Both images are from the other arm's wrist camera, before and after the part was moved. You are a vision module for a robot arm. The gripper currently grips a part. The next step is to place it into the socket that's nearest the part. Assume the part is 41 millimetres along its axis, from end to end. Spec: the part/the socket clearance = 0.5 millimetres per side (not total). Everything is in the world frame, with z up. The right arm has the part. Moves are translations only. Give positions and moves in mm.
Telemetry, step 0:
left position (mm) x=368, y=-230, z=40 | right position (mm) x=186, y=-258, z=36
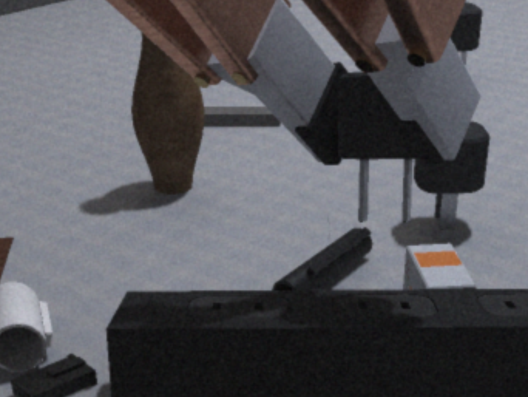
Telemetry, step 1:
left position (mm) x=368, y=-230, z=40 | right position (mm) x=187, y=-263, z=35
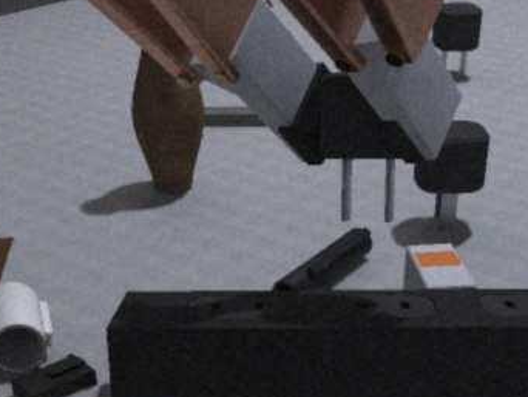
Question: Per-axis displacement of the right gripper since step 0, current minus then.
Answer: x=1, y=-5, z=-1

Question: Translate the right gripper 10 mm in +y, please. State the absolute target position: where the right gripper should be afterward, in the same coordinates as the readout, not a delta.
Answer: x=187, y=-253, z=35
